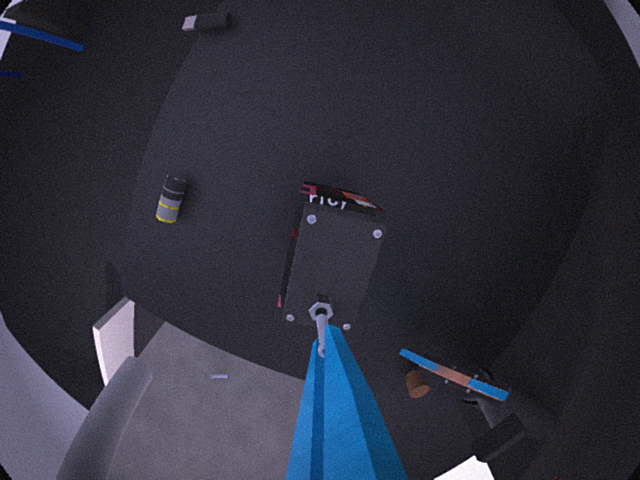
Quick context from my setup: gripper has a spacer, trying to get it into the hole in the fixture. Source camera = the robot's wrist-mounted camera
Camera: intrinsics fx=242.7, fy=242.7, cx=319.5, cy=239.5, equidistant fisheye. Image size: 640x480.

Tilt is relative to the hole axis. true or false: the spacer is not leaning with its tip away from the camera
false
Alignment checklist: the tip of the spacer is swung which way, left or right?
left
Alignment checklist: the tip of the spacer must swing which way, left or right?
right
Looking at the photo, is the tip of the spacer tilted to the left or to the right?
To the left.
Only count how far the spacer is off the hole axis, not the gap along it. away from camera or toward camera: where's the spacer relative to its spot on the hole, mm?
away from camera, 3.4 mm
